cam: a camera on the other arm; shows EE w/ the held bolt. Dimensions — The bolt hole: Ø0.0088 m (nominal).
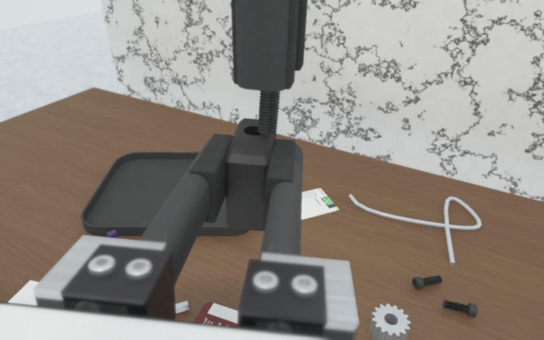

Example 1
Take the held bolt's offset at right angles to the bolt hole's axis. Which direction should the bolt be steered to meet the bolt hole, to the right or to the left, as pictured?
It should be steered to the left.

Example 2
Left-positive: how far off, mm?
-5.3 mm

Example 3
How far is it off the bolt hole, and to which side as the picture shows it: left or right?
5.3 mm to the right
